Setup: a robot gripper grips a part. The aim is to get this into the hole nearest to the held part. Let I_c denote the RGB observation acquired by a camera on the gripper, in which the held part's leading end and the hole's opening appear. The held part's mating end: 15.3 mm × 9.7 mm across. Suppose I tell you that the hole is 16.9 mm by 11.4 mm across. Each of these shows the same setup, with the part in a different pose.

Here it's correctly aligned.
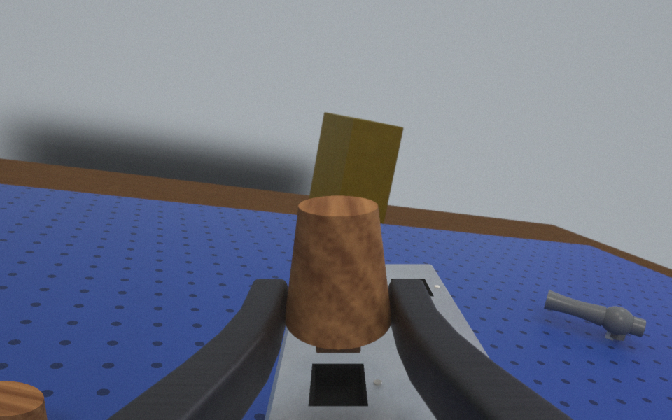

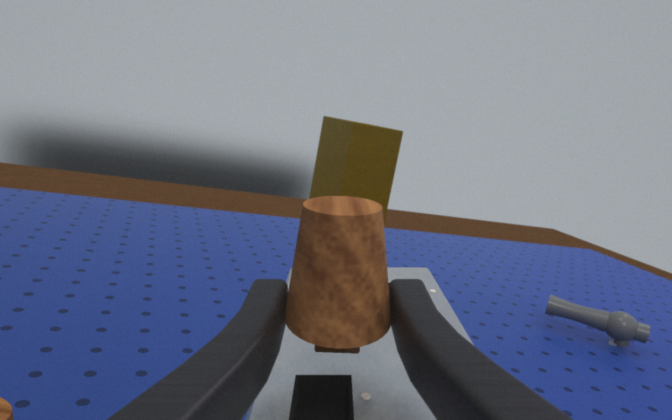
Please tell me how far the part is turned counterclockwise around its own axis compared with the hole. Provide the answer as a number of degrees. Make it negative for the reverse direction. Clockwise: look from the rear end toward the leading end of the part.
0
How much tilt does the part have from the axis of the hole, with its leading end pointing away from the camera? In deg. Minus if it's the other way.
0
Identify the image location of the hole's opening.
[322, 397]
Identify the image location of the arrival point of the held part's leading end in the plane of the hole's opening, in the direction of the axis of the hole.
[336, 374]
